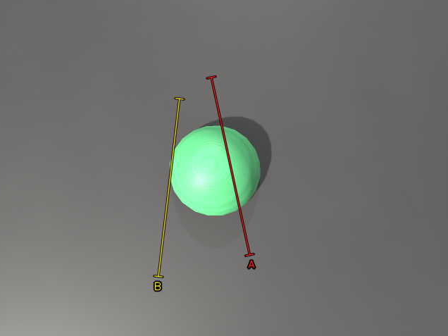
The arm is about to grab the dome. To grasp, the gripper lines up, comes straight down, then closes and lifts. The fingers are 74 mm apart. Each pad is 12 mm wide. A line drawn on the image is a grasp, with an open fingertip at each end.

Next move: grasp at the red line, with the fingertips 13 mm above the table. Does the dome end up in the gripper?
No.
